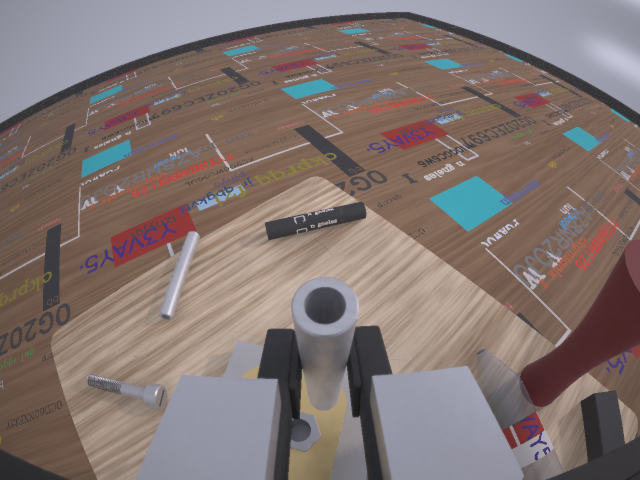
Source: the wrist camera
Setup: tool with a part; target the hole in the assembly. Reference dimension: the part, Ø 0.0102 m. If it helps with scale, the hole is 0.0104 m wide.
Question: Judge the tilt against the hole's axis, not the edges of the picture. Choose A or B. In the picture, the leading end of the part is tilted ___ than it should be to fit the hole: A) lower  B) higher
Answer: B
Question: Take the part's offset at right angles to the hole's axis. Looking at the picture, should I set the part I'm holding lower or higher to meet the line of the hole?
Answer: lower
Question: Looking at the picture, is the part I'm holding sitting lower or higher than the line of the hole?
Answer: higher
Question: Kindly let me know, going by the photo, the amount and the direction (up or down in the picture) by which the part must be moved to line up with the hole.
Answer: Down, 6.1 mm
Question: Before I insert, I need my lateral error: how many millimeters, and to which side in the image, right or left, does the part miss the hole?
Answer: 10.9 mm, right
